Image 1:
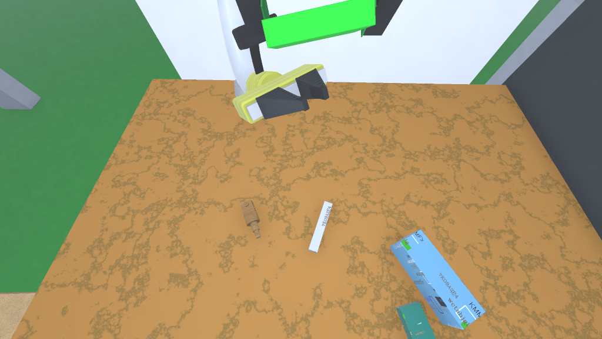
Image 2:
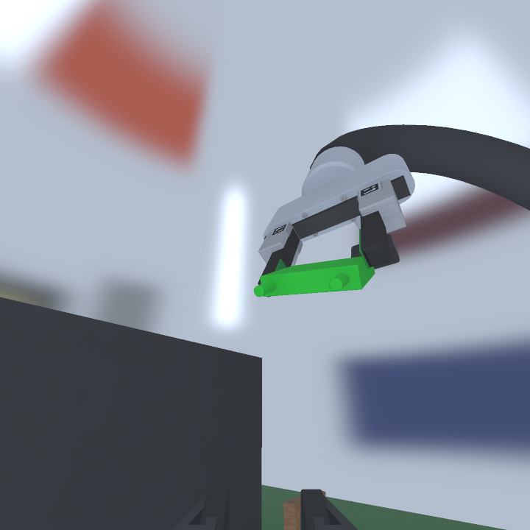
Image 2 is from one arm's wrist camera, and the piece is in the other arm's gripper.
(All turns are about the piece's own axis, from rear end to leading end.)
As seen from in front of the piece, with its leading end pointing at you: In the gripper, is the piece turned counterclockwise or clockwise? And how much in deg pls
clockwise, 10°
